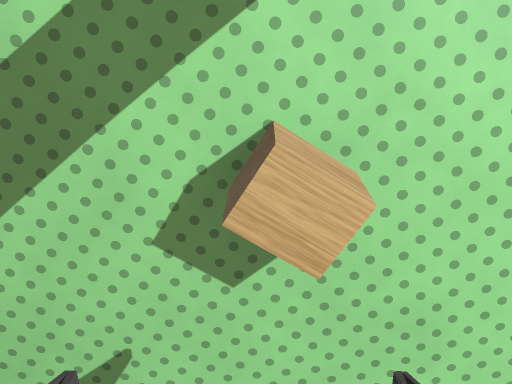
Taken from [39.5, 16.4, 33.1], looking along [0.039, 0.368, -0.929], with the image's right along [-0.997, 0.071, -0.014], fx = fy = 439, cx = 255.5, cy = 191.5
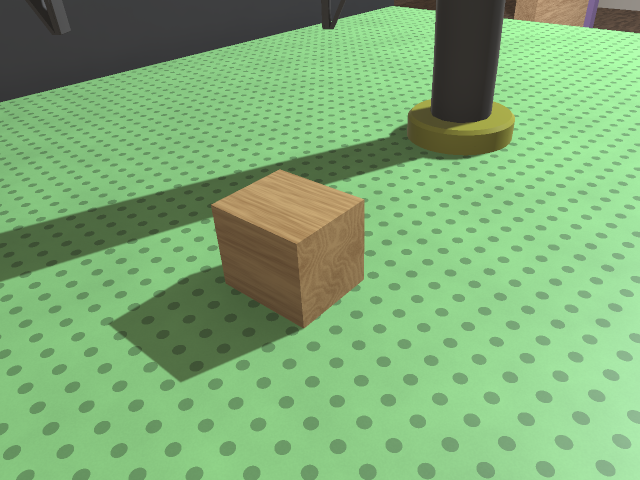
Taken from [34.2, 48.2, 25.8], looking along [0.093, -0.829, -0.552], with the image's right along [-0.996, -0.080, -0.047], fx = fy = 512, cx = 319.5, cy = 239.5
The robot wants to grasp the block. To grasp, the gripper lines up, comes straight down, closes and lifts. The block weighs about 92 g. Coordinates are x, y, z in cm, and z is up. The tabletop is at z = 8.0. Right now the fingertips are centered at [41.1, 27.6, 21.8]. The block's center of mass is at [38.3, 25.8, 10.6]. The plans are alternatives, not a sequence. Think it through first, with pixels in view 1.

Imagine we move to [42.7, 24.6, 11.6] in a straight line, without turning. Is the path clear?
Path of the gripper's tip: [234, 379] to [210, 189]
Height above the table: 13.8 cm to 3.6 cm
After 9.3 cm, a finger hits the block at [319, 200].
Answer: No.

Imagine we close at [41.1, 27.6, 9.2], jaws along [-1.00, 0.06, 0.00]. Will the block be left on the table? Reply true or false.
Open fingertips: [159, 218] and [334, 218]
Their height above the table: 1.2 cm
Way in: a finger hits the block at [346, 244].
Answer: true

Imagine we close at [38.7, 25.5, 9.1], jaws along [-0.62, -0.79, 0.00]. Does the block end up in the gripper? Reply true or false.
Open fingertips: [236, 249] and [341, 109]
Their height above the table: 1.1 cm
Way in: clear.
The fingers overlap it by 4.0 cm from their tips.
Width at the pads: 4.9 cm
Once gripped, the pads press on it head-on.
Weight: about 92 g
Center of mass: [295, 196], 0.5 cm horizontally from the middle of where it's gripped
The pads can hold that.
Answer: true

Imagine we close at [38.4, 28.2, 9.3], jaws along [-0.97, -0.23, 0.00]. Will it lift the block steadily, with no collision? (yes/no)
Open fingertips: [210, 248] and [379, 202]
Their height above the table: 1.3 cm
Way in: clear.
The fingers overlap it by 3.8 cm from their tips.
They meet a corner or a slope.
That's too steep for friction to hold.
Answer: no

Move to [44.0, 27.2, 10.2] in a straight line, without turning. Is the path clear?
Path of the gripper's tip: [234, 379] to [197, 222]
Height above the table: 13.8 cm to 2.2 cm
After 9.0 cm, a finger hits the block at [306, 241].
Answer: No.

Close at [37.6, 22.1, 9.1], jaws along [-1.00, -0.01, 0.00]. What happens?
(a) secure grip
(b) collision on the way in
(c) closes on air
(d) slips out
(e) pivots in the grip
Open fingertips: [208, 132] and [398, 117]
Their height above the table: 1.1 cm
Way in: clear.
The fingers overlap it by 4.0 cm from their tips.
They meet a corner or a slope.
That's too steep for friction to hold.
Answer: d
